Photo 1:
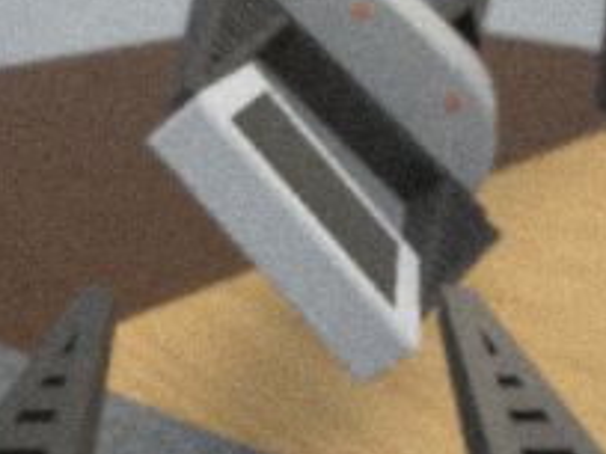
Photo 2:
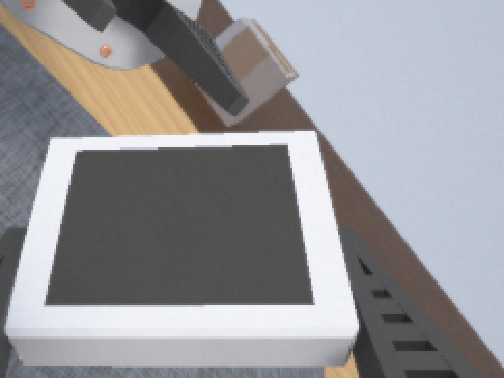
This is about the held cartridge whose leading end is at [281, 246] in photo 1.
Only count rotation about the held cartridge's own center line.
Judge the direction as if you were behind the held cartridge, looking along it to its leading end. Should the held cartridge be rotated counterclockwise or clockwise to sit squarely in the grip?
Clockwise
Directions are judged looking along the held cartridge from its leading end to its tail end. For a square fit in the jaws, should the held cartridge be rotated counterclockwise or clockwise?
Counterclockwise
